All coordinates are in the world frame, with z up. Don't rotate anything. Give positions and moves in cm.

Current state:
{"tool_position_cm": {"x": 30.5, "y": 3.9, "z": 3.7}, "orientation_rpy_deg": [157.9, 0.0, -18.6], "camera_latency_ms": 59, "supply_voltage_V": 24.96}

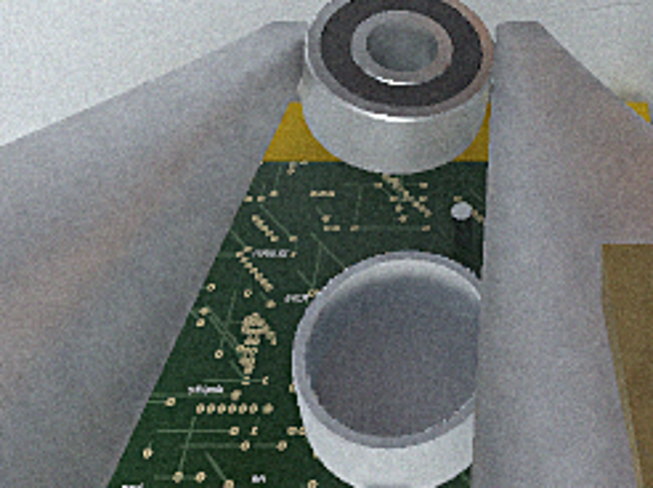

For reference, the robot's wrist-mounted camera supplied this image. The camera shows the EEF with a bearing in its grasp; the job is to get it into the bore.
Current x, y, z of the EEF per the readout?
{"x": 30.5, "y": 3.9, "z": 3.7}

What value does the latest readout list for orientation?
[157.9, 0.0, -18.6]

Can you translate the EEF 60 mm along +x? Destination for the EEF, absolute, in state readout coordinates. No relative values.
{"x": 36.5, "y": 3.9, "z": 3.7}
